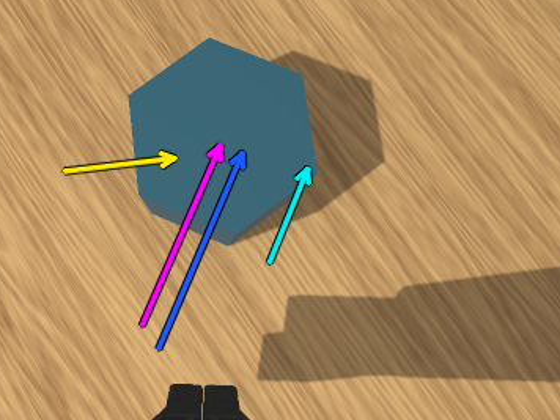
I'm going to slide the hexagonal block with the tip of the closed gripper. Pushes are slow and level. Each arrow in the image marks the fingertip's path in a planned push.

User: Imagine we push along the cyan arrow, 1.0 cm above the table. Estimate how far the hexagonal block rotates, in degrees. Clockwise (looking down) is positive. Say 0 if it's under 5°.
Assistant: -21
